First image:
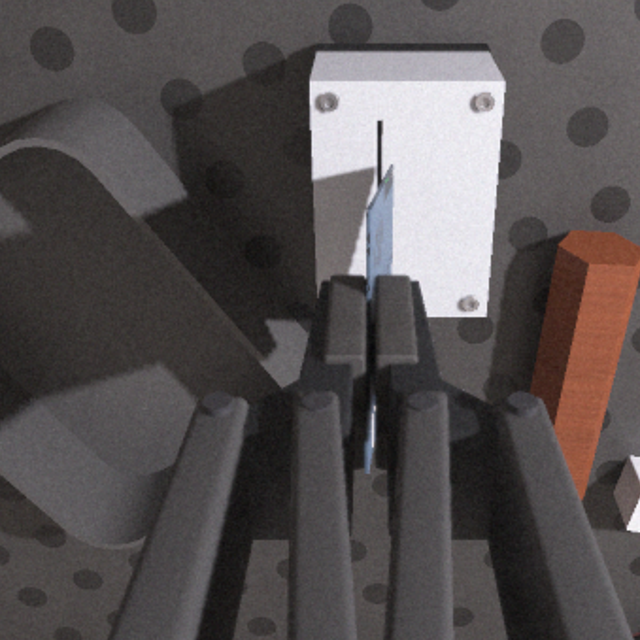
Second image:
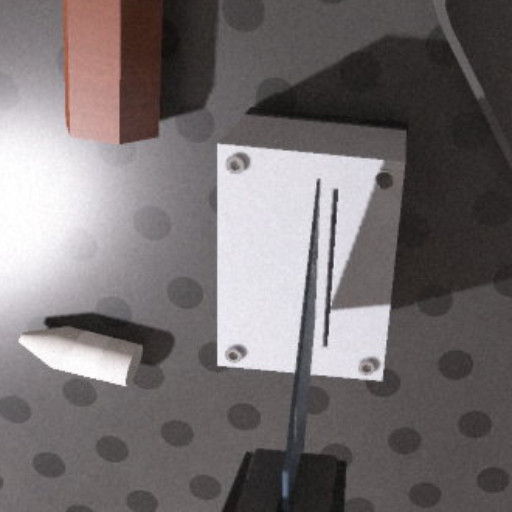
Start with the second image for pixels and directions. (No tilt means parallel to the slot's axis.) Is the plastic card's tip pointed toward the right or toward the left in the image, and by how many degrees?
Toward the left, 7°
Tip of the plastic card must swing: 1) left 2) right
2
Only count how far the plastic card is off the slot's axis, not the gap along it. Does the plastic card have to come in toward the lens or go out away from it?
out
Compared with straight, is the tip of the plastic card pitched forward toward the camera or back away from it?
The tip is pitched forward toward the camera.
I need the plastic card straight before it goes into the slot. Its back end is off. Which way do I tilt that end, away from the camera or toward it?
Toward the camera.
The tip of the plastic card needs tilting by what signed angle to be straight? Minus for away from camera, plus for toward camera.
-13°
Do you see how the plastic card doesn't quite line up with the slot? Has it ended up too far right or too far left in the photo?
It's ended up too far left.
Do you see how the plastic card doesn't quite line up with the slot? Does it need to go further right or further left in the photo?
It needs to go further right.
